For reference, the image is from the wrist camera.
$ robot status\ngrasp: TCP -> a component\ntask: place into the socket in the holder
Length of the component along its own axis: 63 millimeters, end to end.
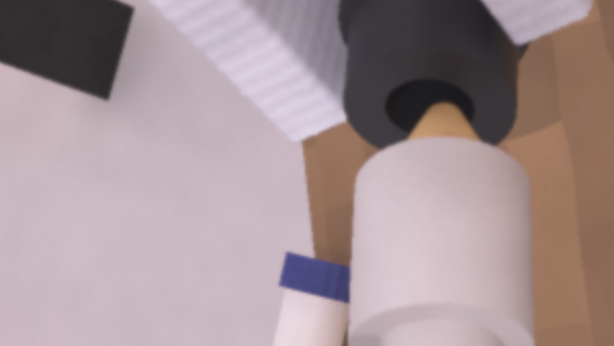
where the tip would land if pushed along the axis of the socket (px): (445, 93)

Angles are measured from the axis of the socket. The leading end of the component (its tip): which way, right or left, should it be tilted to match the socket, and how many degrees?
Right, 2°

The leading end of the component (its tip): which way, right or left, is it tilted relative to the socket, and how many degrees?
Left, 2°
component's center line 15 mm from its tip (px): (442, 228)
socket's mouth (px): (429, 109)
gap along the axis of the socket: 3 mm
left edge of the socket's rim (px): (384, 106)
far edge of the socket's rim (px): (428, 137)
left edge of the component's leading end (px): (427, 113)
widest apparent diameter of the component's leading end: 33 px
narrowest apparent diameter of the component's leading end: 22 px
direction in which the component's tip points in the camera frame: [0.00, -0.92, 0.40]

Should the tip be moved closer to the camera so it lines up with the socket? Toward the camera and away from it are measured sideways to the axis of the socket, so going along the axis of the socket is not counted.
no

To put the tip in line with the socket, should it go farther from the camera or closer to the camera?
farther
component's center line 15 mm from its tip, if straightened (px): (437, 228)
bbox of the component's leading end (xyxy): [427, 103, 460, 125]
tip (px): (444, 114)
